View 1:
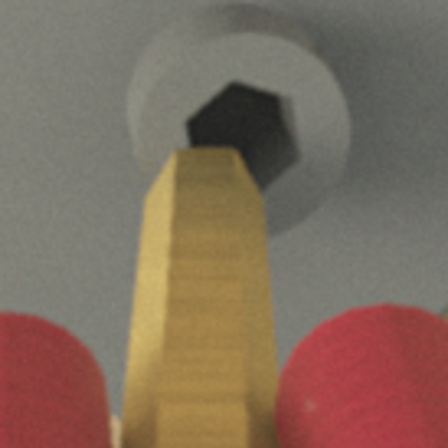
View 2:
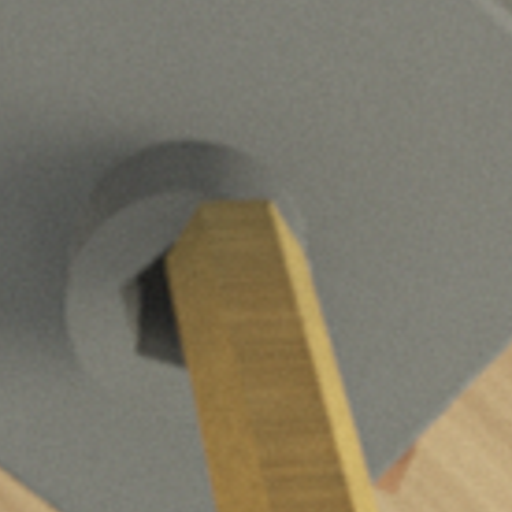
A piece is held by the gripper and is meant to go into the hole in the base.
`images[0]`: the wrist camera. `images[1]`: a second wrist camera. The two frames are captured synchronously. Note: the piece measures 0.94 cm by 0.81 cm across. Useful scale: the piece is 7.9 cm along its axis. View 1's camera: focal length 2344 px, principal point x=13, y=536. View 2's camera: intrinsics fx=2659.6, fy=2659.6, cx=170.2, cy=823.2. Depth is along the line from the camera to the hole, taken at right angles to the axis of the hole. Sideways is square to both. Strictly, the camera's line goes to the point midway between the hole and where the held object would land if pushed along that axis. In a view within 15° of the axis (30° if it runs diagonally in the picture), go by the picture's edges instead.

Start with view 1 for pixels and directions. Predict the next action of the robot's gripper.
Swing the piece's back end 4° right and 7° away from the camera, pivoting on its tip. Roll it 19° clockwise, as seen from its back end. Move the piece 4.5 mm right and 3.1 mm towards the camera. Then push it straight in.
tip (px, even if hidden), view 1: x=204, y=197
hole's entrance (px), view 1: x=243, y=140
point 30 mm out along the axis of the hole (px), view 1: x=294, y=267
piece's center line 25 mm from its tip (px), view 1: x=203, y=280
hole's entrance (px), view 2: x=188, y=309
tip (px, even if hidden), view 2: x=233, y=251
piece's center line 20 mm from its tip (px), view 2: x=268, y=396
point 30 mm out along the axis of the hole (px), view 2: x=184, y=507
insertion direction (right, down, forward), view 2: [0.01, -0.56, 0.83]
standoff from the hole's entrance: 0.7 mm
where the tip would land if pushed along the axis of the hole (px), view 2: x=233, y=248
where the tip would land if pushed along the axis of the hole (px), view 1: x=203, y=195
